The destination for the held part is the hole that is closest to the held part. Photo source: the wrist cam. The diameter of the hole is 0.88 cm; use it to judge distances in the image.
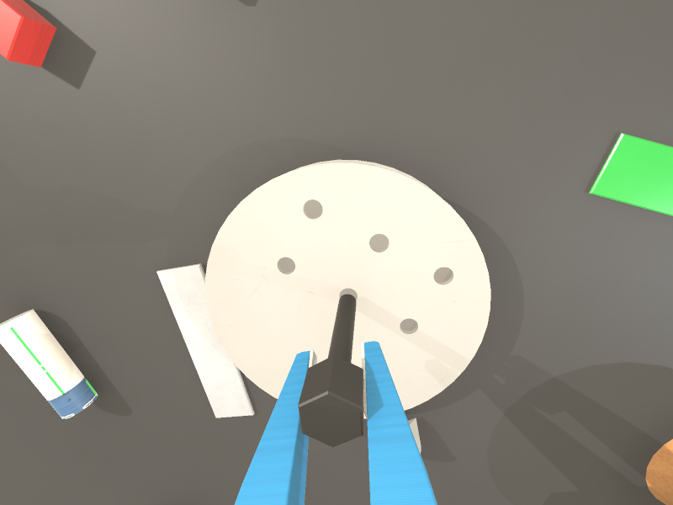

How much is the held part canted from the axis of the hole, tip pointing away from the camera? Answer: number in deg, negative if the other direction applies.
0
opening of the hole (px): (348, 296)
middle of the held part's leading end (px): (347, 301)
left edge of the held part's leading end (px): (339, 300)
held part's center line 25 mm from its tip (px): (343, 332)
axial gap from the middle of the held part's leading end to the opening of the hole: 5.5 mm
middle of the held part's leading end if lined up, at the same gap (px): (347, 301)
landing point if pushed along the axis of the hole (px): (348, 296)
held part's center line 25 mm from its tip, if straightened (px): (343, 332)
